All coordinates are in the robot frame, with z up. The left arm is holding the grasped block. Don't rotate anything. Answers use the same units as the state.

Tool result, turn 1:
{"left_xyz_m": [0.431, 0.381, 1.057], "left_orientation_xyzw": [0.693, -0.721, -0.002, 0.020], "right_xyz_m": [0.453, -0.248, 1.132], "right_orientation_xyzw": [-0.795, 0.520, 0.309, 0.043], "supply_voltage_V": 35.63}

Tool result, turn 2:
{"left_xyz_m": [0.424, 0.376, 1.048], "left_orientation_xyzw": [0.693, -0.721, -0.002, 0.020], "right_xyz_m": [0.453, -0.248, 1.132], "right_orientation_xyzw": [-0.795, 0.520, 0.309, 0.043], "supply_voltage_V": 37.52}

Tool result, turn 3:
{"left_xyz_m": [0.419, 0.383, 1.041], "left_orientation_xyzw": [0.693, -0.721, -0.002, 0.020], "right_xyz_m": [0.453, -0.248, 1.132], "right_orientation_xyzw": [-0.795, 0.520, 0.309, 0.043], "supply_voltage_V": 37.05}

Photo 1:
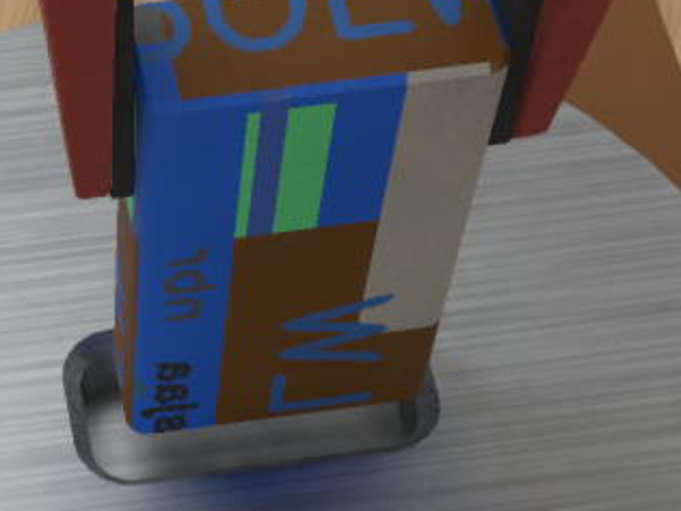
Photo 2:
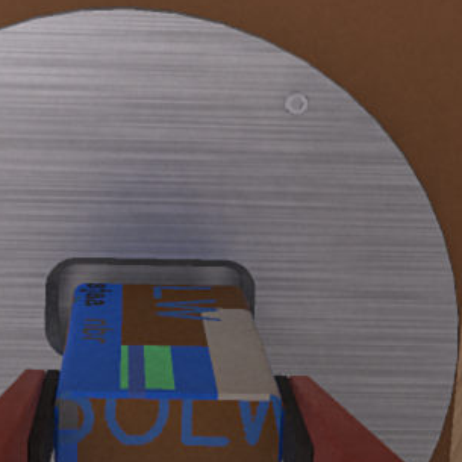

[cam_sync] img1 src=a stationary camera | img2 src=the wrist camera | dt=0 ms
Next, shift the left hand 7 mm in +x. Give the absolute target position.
[0.426, 0.383, 1.041]
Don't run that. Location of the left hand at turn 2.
[0.424, 0.376, 1.048]
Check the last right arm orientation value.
[-0.795, 0.520, 0.309, 0.043]
